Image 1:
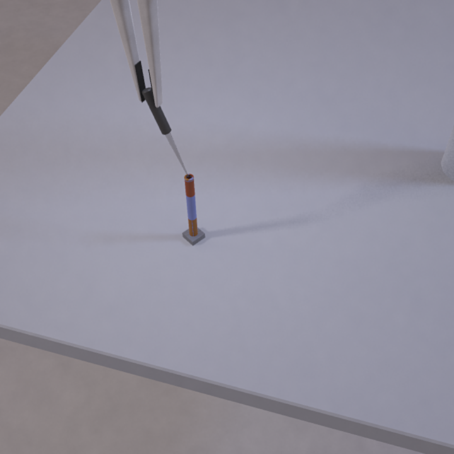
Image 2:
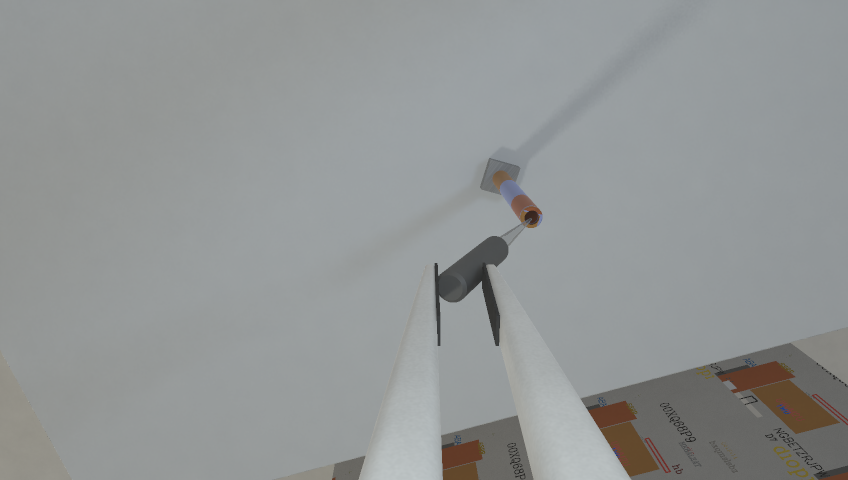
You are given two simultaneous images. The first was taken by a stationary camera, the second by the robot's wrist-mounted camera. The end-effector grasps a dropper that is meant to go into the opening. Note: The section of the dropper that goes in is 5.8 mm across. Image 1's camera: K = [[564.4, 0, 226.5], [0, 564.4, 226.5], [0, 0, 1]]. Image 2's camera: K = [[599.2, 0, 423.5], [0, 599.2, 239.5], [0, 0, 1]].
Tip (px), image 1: (188, 176)
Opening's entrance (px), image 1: (188, 176)
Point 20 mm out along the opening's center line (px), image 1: (187, 161)
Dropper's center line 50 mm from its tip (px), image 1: (166, 131)
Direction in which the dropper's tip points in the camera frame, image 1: [0.36, 0.78, 0.51]
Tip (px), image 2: (530, 219)
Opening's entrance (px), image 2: (531, 217)
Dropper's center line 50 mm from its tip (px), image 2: (495, 249)
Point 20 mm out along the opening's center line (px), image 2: (542, 230)
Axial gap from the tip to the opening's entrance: 0 mm
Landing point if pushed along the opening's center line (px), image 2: (530, 218)
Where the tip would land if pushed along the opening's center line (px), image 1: (188, 176)

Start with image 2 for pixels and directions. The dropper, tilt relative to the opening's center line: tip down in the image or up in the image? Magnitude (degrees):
Down, 1.6°

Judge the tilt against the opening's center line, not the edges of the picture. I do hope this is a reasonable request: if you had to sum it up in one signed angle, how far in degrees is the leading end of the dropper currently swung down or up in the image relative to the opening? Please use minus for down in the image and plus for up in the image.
-1.6°

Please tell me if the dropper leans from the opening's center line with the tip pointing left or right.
Right

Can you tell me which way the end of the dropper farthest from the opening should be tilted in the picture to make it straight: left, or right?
Right

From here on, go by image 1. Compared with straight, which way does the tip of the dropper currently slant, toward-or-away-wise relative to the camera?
Toward the camera

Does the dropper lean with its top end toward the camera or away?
away
